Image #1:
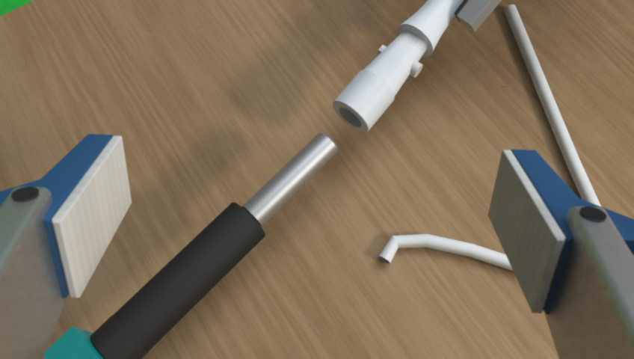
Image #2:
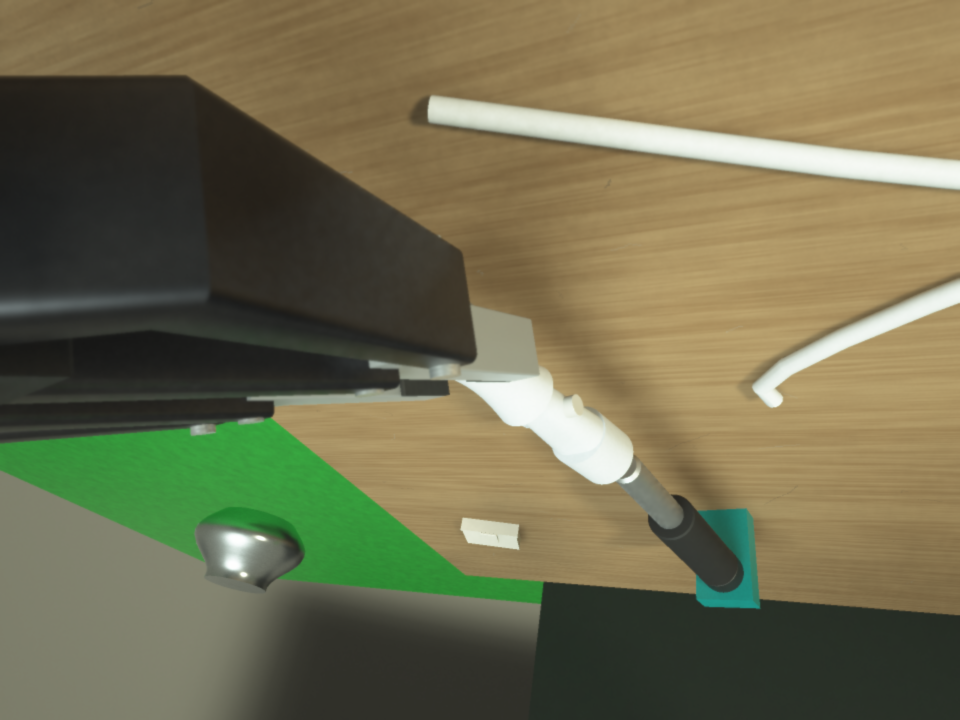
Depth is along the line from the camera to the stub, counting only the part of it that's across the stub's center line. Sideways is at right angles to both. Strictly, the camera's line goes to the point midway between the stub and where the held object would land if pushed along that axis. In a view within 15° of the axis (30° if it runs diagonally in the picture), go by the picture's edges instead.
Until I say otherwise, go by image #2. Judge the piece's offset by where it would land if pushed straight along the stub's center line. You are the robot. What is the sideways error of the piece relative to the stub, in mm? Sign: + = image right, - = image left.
-1.8 mm
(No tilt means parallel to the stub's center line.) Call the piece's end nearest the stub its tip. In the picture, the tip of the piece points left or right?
right
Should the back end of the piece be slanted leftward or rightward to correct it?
It should be slanted rightward.
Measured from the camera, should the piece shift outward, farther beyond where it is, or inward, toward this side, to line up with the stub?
Outward
